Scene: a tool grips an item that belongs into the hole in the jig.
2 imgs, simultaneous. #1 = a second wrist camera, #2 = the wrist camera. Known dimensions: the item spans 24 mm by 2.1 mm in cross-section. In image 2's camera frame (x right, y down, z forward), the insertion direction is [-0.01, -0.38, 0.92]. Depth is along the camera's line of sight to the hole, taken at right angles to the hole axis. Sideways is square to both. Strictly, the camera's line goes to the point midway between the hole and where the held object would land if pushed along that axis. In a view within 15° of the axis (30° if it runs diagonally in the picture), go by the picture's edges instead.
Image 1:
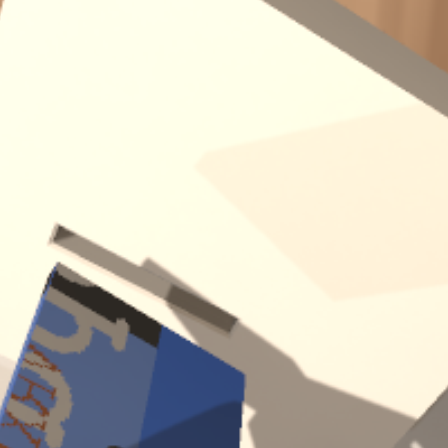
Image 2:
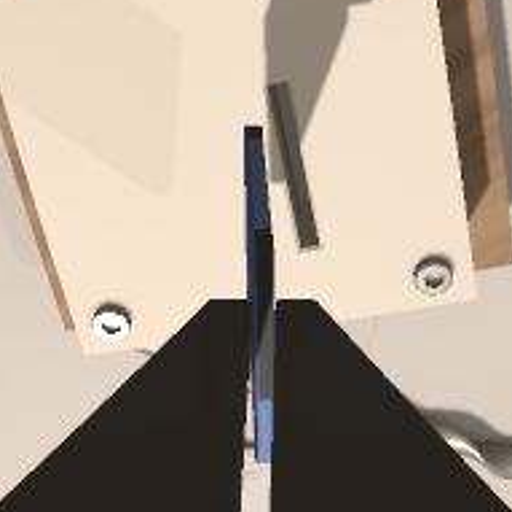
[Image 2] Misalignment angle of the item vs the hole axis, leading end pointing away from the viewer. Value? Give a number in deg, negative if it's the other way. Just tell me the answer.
7

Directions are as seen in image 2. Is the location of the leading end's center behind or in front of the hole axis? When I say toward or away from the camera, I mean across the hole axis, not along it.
In front

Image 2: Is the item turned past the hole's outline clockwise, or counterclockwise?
clockwise

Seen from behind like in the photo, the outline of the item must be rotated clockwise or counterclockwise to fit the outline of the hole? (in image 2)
counterclockwise

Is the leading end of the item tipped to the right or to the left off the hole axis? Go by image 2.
Left
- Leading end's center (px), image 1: [152, 326]
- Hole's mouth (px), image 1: [146, 282]
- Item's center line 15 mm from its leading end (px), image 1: [132, 424]
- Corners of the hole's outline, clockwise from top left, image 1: [58, 226], [237, 320], [228, 335], [51, 244]
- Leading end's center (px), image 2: [254, 220]
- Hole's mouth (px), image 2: [293, 170]
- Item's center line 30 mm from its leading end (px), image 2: [263, 352]
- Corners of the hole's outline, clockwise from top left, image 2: [266, 87], [286, 83], [319, 247], [300, 250]
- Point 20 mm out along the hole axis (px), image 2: [295, 257]
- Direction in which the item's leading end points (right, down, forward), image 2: [-0.06, -0.26, 0.96]
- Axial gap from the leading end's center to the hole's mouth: 14 mm
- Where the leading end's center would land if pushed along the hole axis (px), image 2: [256, 160]
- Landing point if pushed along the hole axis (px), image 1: [177, 263]

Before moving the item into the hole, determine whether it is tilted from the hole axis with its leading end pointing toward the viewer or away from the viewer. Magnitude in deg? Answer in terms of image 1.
Toward, 5°

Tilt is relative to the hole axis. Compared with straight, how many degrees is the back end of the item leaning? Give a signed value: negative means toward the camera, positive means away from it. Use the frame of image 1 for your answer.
+5°
